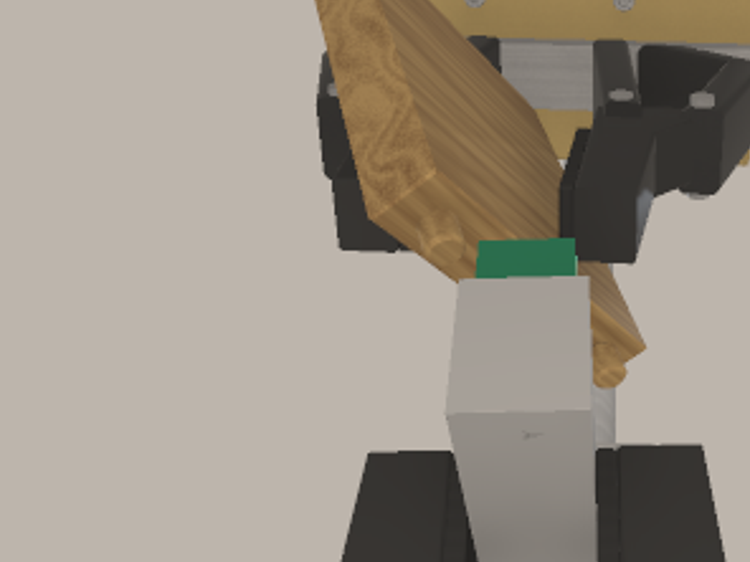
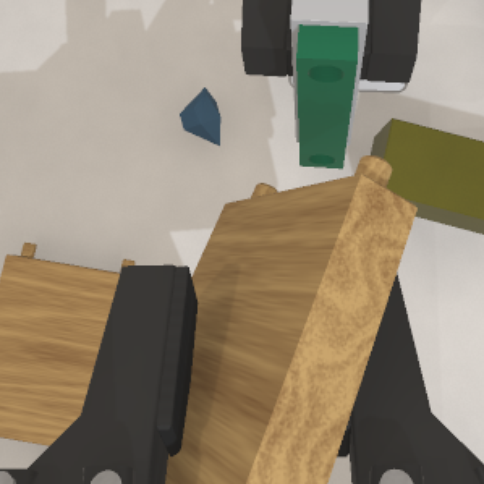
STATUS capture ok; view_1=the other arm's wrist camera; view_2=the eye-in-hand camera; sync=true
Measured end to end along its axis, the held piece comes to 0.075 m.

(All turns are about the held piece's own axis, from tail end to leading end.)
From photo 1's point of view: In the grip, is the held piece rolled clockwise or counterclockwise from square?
Counterclockwise
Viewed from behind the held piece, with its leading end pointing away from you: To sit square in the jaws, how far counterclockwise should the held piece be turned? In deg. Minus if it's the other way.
+31
